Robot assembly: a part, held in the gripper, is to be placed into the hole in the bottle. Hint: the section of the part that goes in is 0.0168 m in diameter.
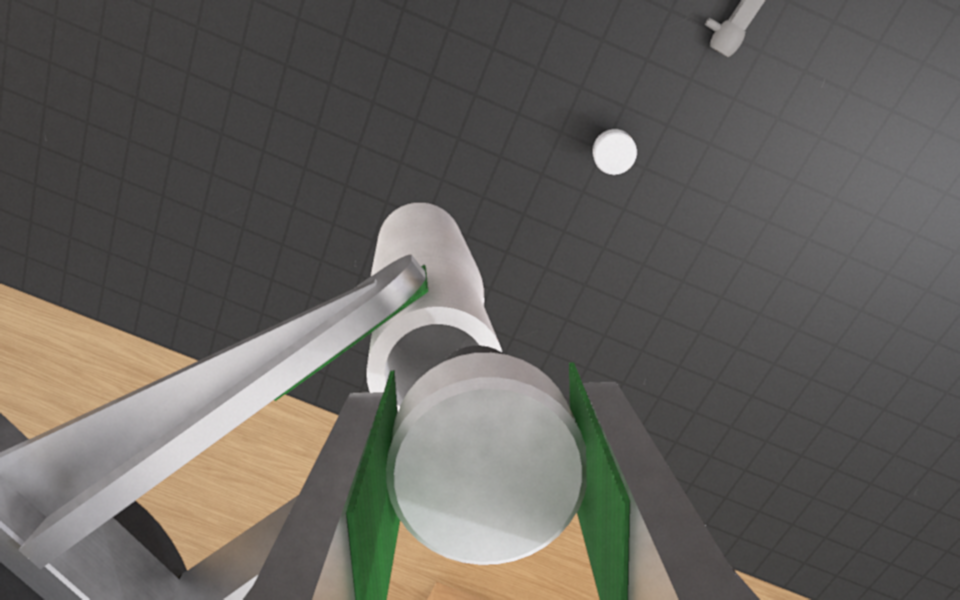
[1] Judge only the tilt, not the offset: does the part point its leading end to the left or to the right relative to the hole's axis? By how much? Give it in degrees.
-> 3° right
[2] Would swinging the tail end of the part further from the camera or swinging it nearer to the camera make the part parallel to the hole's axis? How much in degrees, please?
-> 4° further
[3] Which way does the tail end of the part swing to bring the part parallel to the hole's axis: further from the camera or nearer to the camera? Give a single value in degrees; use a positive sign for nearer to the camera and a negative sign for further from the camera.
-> -4
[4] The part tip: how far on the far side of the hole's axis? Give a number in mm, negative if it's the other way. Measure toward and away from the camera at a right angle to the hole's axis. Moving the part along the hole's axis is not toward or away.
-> 0.0
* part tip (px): (477, 386)
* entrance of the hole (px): (436, 373)
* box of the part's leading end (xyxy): [435, 345, 520, 425]
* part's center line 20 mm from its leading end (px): (483, 437)
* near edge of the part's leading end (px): (470, 345)
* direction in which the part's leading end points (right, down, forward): [-0.04, -0.21, 0.98]
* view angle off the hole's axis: 22°
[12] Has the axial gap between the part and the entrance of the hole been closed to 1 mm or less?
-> no
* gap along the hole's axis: 9.0 mm
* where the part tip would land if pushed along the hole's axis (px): (472, 365)
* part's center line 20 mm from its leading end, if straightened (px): (493, 445)
